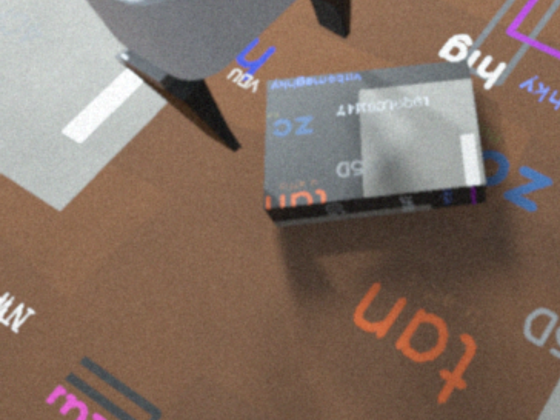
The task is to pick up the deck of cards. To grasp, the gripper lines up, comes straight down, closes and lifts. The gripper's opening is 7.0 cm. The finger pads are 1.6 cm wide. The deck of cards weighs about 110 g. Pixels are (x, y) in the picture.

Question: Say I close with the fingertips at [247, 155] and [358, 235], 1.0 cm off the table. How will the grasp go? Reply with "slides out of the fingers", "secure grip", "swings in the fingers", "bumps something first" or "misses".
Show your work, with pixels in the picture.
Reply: Way in: clear.
The fingers overlap it by 0.9 cm from their tips.
They meet a corner or a slope.
That's too steep for friction to hold.
Answer: slides out of the fingers
